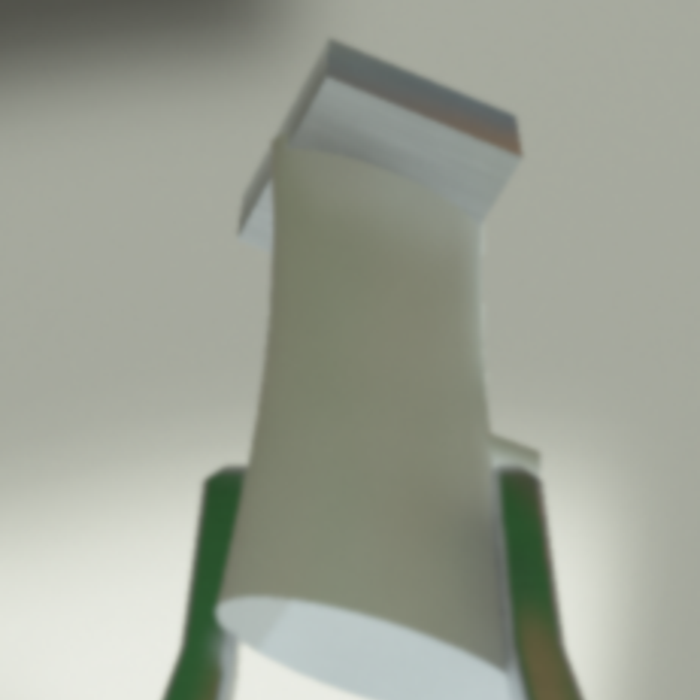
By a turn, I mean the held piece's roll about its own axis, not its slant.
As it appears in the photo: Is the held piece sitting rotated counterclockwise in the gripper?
no
